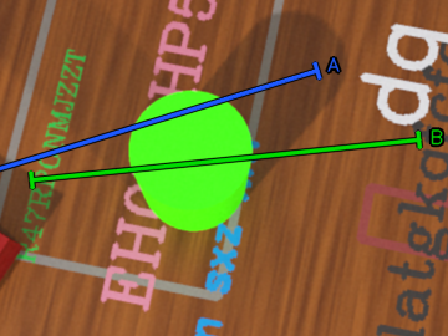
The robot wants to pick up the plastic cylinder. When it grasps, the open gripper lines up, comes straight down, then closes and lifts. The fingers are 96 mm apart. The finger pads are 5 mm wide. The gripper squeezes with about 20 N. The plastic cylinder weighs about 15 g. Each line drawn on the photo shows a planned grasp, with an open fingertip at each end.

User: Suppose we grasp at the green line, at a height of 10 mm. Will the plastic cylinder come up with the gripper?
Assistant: Yes.
